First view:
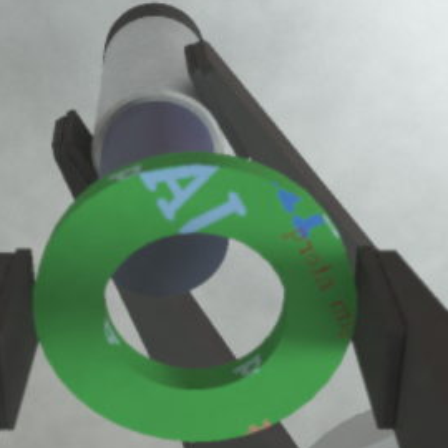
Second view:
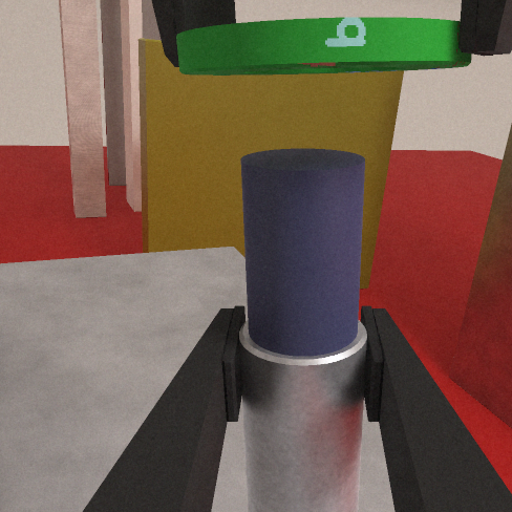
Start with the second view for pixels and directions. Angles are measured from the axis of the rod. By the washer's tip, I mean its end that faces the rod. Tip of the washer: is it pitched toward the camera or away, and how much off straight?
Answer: Toward, 3°
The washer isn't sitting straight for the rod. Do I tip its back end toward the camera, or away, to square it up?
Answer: Toward
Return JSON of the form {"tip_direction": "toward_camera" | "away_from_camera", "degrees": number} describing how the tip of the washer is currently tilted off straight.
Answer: {"tip_direction": "toward_camera", "degrees": 3}
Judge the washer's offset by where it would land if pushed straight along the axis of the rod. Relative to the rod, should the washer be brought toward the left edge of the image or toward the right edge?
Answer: It should be brought toward the left edge.
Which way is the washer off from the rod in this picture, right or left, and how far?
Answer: Right, 3 mm
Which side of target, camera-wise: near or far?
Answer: Near.
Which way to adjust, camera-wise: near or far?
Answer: Far.
